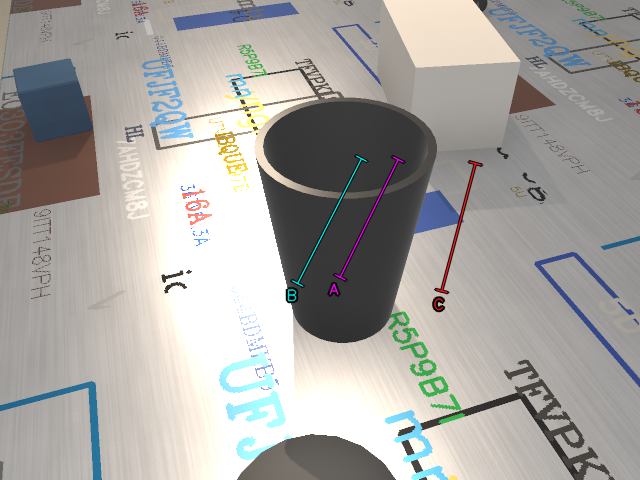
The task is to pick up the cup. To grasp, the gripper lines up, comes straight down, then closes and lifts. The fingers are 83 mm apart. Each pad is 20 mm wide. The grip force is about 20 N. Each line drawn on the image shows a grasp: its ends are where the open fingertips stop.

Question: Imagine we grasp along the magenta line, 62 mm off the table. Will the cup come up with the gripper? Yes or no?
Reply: Yes

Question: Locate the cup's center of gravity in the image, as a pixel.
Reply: [343, 235]
